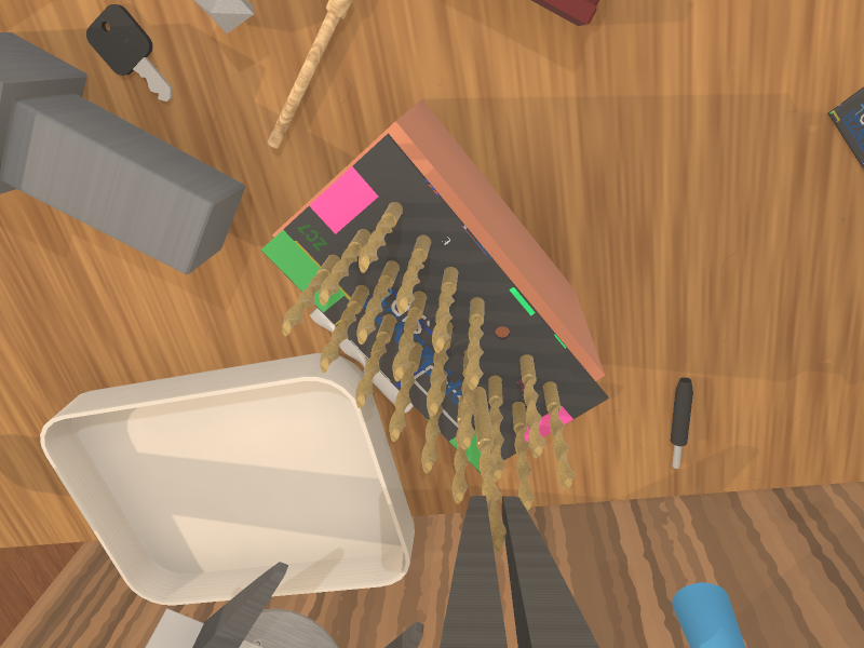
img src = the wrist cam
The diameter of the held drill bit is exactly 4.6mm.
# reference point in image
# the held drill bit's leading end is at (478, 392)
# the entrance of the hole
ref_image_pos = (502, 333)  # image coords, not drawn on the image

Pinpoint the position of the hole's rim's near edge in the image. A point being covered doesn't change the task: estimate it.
(502, 326)

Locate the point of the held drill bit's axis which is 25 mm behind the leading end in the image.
(484, 437)

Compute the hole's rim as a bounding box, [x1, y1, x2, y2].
[495, 326, 509, 339]

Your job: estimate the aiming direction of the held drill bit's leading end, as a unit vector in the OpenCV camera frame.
[0.01, -0.39, 0.92]

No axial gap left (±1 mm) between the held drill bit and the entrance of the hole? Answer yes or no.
No

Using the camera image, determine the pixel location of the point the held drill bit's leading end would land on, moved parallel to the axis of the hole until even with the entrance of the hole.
(479, 365)

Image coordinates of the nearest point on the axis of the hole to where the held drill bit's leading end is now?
(503, 357)

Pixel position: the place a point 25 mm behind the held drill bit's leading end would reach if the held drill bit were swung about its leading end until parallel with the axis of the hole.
(477, 440)

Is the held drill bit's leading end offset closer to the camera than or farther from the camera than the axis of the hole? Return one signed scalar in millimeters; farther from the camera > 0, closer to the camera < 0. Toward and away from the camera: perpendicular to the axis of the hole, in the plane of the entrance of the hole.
13

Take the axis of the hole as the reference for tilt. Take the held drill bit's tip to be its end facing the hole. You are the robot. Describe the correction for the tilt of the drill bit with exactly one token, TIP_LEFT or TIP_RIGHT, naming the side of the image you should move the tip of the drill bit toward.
TIP_RIGHT

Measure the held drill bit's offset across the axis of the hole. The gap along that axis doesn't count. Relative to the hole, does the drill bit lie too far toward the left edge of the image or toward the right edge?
It lies too far toward the left edge.

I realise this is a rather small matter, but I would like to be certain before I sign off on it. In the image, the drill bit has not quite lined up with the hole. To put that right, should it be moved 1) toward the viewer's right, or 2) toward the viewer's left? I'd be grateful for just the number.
1

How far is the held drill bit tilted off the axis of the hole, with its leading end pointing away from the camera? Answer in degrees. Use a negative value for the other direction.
2
